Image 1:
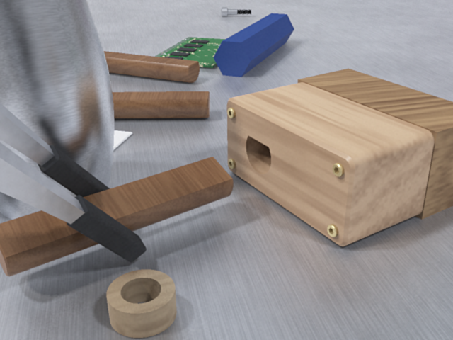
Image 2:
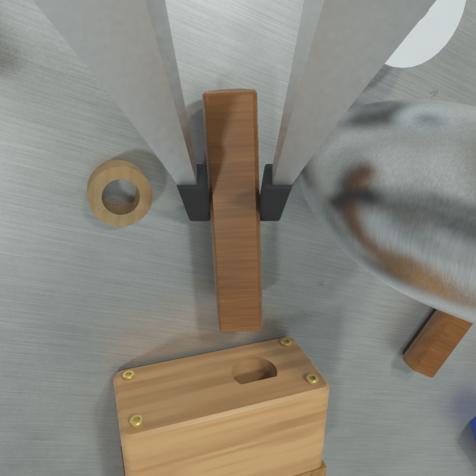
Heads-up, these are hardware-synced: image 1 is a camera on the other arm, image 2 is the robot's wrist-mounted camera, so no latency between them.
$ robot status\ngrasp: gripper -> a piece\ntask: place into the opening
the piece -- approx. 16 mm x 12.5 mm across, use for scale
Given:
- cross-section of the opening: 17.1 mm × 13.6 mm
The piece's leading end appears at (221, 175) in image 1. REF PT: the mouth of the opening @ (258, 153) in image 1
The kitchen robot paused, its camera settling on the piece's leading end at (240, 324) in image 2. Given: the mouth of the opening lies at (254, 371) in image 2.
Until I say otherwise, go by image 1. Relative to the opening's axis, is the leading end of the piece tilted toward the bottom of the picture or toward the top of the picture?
up

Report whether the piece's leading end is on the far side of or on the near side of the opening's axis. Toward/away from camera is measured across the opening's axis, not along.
near side

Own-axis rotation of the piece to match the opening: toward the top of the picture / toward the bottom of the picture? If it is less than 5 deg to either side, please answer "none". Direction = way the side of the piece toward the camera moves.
up

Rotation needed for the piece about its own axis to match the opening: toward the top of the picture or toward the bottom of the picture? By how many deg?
up, 18 deg

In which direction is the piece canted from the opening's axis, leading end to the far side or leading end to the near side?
far side
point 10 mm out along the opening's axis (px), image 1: (236, 159)
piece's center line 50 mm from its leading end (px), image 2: (234, 189)
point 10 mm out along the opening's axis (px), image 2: (254, 349)
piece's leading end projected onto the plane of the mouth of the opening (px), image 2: (239, 370)
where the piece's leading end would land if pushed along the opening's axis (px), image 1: (265, 162)

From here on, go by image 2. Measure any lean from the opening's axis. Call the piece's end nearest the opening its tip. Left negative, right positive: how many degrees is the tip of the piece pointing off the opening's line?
2°

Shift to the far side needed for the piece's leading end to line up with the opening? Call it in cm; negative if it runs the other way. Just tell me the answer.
-0.05

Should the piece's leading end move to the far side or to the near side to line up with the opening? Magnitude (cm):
near side, 0.05 cm

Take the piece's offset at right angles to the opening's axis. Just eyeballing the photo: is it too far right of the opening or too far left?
It's too far left.
